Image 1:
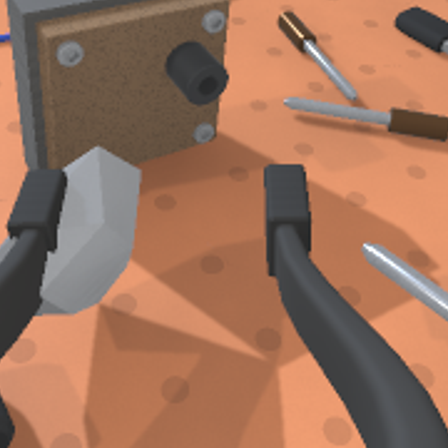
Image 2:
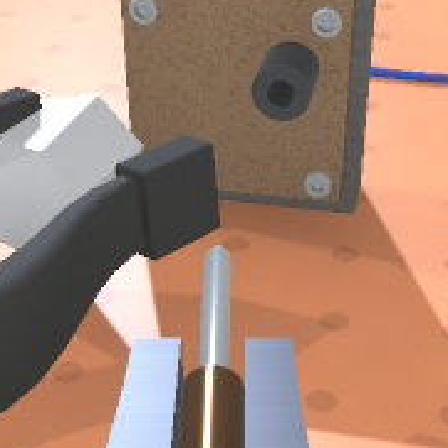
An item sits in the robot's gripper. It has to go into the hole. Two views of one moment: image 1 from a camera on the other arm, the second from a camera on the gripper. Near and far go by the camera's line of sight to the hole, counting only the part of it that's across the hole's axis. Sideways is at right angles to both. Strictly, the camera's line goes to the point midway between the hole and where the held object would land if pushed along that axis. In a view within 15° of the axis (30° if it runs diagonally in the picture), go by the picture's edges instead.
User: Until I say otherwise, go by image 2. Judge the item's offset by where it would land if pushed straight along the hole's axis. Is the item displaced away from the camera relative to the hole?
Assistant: No
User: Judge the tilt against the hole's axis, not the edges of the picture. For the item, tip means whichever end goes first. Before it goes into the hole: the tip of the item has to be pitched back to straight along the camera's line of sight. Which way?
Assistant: Toward the lens
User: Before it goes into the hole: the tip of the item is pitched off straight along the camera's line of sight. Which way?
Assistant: Away from the lens
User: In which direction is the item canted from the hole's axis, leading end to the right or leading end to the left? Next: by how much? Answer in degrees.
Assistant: 10° left
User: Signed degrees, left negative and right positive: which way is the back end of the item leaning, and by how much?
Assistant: +10°
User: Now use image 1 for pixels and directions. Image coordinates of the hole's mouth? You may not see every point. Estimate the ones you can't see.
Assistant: [208, 86]
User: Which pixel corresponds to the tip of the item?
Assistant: [364, 246]
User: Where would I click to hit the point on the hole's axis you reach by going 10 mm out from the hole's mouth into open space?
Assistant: [226, 106]
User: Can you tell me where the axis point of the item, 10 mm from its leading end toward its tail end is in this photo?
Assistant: [404, 275]
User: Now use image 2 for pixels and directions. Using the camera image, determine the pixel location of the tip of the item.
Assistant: [218, 250]
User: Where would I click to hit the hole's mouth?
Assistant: [280, 93]
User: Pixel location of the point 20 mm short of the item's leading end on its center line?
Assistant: [215, 316]
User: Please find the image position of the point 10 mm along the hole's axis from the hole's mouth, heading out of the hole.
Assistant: [272, 114]
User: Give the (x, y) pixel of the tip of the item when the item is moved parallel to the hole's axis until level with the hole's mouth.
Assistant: [284, 87]
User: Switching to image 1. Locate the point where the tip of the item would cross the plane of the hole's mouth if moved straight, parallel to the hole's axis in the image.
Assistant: [211, 80]
